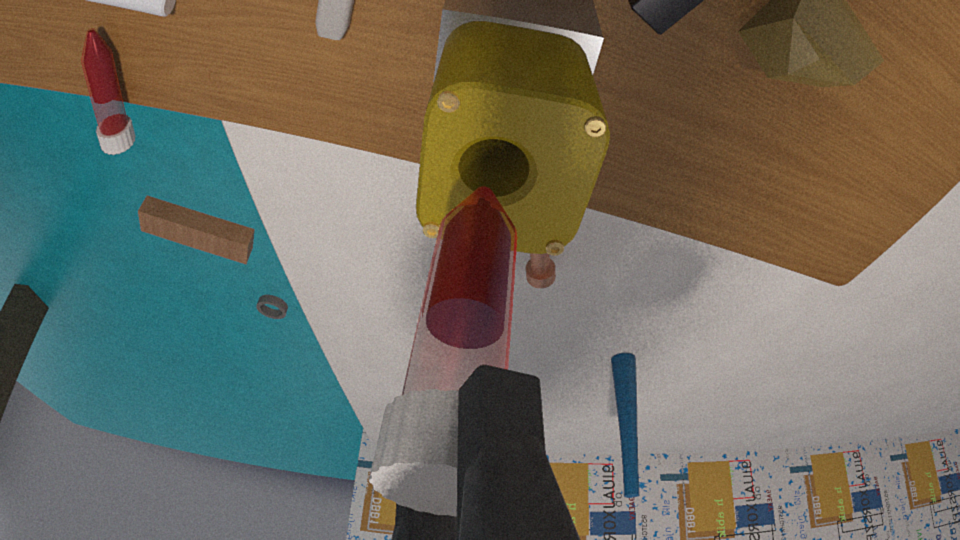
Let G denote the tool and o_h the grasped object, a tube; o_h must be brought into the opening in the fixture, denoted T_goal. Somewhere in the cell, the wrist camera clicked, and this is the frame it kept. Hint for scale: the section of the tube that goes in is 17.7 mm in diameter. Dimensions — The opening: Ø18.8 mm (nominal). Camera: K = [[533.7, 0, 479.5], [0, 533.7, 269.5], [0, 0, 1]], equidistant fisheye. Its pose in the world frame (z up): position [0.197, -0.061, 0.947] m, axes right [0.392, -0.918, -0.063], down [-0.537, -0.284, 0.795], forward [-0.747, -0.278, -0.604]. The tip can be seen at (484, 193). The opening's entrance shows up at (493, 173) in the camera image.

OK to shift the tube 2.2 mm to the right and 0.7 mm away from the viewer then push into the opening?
Not yet. Swing the tube's rear end 3° to the right, pivoting on its tip. Then make that move, and guide it straight in.

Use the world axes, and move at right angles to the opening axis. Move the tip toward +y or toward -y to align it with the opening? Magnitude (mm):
-y, 2.3 mm

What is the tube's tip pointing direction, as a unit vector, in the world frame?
[-0.12, -0.08, -0.99]

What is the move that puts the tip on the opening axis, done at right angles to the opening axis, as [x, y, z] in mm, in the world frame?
[0.1, -2.3, 0.1]

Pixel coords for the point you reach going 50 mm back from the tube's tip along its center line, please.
(459, 360)

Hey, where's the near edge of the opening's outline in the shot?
(495, 143)

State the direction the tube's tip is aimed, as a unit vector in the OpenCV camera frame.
[0.09, -0.70, 0.71]

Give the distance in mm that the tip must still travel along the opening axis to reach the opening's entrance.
9.8 mm

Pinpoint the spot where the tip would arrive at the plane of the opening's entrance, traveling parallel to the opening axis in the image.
(485, 170)
